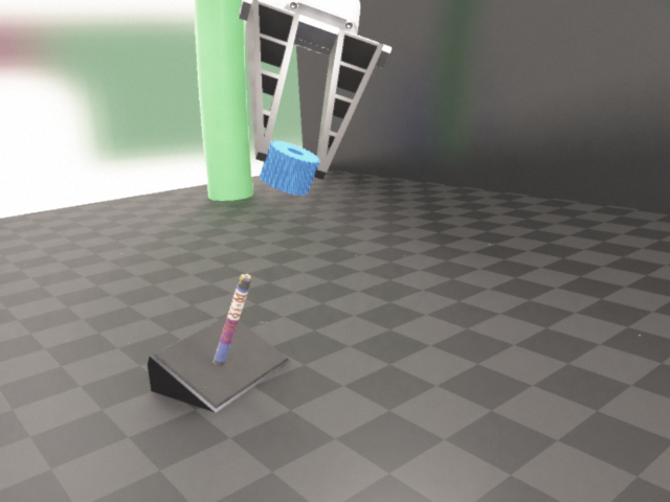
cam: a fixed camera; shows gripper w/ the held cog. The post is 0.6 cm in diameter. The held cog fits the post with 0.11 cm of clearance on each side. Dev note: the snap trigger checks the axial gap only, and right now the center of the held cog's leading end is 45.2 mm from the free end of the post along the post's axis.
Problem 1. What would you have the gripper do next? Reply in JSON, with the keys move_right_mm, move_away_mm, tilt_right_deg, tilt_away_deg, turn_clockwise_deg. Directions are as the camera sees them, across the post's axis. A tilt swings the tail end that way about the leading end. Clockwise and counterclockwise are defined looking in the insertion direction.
{"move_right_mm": -3.0, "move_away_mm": -16.6, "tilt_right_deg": -2, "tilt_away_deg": -8, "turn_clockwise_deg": 0}
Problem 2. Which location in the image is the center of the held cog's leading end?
(283,183)
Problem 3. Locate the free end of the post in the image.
(246,276)
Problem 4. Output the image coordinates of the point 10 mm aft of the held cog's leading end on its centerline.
(290,164)
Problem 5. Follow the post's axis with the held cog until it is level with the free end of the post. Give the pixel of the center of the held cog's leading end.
(258,261)
